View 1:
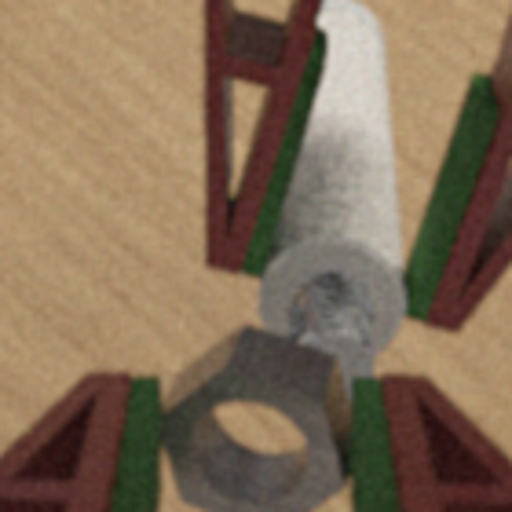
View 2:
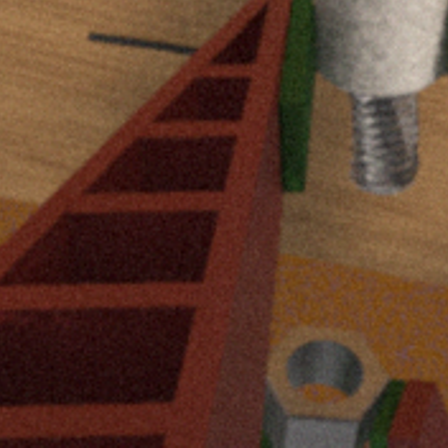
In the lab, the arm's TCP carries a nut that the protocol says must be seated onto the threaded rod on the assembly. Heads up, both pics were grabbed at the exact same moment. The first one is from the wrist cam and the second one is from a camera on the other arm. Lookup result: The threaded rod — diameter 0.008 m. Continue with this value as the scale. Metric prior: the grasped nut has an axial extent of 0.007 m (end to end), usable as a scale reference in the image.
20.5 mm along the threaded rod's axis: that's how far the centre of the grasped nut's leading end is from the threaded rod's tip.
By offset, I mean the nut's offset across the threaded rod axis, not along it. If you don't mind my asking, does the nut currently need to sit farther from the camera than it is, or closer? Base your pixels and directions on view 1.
farther
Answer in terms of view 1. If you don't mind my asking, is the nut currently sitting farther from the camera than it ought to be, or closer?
closer
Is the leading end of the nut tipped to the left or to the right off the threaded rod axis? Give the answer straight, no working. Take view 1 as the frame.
Right
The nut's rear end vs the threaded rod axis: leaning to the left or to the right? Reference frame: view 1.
Left
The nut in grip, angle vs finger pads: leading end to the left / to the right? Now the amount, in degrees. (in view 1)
Right, 12 degrees
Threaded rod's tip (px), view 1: (331, 372)
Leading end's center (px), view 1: (268, 404)
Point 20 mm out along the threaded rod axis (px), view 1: (330, 492)
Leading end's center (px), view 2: (325, 370)
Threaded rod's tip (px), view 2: (384, 175)
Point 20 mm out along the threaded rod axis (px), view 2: (386, 327)
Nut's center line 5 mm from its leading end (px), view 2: (319, 403)
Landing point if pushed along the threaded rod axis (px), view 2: (320, 210)
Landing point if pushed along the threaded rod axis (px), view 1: (276, 290)
